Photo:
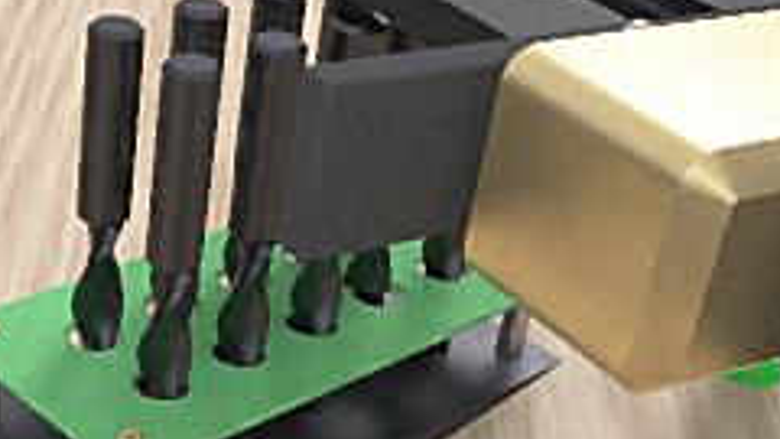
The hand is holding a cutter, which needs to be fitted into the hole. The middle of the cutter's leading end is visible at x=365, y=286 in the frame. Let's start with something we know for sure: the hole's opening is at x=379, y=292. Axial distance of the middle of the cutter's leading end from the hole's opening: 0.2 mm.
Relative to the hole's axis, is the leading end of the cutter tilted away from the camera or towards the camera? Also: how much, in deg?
0 deg
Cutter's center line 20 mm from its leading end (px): x=383, y=186
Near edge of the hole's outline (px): x=377, y=304
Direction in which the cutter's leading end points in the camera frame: [-0.07, 0.84, 0.54]
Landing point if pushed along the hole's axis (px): x=365, y=287
